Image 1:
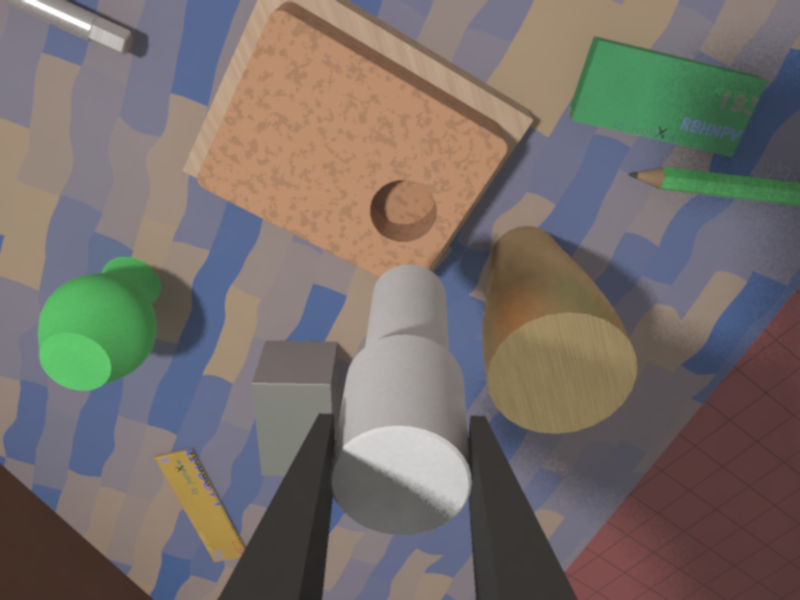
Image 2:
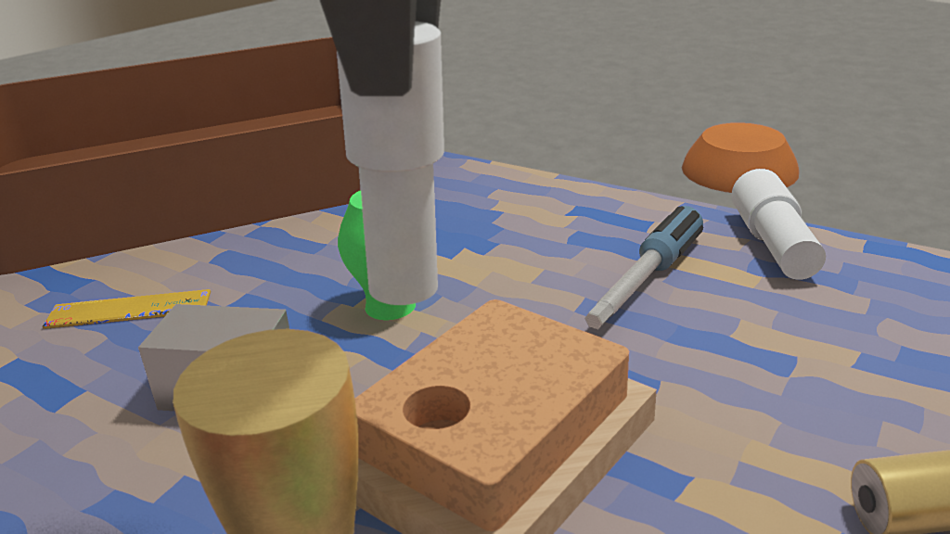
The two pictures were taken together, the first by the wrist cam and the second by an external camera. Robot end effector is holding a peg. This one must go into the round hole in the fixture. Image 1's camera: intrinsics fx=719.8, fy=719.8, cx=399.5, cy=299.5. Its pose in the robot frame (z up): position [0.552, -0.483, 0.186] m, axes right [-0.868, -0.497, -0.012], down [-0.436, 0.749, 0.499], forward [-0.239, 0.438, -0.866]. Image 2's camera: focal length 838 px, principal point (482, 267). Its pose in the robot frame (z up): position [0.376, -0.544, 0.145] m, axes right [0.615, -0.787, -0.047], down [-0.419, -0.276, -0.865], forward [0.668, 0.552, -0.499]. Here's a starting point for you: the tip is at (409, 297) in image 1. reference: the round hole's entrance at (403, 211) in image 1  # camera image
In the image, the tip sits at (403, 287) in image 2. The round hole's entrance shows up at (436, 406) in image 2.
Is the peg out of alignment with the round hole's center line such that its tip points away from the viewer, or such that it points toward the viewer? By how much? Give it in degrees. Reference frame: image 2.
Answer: Toward, 1 degree

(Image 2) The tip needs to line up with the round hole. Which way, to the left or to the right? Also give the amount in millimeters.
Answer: Right, 5.6 mm

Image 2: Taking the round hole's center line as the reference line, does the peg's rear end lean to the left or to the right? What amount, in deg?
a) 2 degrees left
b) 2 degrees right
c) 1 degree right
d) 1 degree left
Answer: b

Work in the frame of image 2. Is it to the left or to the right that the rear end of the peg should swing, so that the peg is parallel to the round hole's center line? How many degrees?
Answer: Left, 2 degrees
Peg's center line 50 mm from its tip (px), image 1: (403, 423)
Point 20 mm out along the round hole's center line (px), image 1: (402, 241)
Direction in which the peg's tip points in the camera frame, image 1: [0.03, -0.47, 0.88]
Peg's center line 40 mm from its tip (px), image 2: (394, 142)
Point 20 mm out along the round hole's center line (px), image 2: (431, 350)
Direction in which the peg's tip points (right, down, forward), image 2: [0.01, 0.87, 0.49]
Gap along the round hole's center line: 41.3 mm
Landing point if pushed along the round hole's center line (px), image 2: (417, 409)
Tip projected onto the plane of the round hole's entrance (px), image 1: (409, 228)

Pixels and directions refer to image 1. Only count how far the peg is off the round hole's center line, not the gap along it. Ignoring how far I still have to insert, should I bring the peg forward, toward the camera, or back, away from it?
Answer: I should bring it forward.

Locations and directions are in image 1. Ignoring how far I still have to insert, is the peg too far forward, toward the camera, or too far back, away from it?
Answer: It's too far back.
